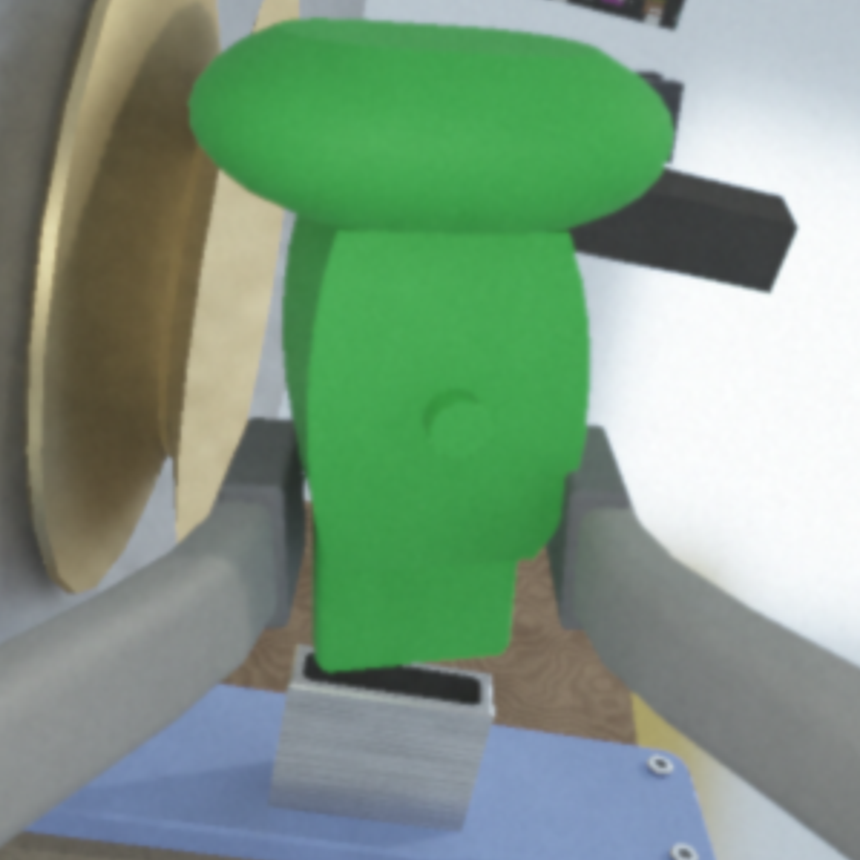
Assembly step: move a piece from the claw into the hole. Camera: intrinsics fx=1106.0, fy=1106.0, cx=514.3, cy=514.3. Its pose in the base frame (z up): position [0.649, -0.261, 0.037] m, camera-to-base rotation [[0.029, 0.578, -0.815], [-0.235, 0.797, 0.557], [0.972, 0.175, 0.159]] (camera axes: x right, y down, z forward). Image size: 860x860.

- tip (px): (411, 649)
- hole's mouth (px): (393, 678)
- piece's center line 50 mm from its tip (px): (433, 209)
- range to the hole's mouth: 14.3 cm
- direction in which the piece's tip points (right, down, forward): [-0.08, 0.87, 0.48]
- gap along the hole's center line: 11.7 mm
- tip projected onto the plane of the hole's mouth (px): (393, 729)
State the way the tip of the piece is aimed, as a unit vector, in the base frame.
[0.11, 0.98, 0.15]
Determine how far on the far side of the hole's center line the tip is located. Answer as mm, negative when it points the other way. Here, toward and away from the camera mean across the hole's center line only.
-10.1
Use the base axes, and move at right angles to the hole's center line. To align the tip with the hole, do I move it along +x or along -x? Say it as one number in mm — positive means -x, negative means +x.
10.1
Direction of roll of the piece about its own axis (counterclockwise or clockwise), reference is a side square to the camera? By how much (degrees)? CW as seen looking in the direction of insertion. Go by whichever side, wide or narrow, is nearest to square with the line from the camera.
counterclockwise, 12.4°
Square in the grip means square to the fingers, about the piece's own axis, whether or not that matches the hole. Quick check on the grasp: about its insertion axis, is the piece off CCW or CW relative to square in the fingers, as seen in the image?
CCW
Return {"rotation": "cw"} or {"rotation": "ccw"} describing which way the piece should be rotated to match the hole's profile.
{"rotation": "cw"}
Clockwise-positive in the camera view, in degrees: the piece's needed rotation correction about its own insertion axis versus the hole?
12.1°
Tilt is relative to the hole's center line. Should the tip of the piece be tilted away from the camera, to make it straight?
No
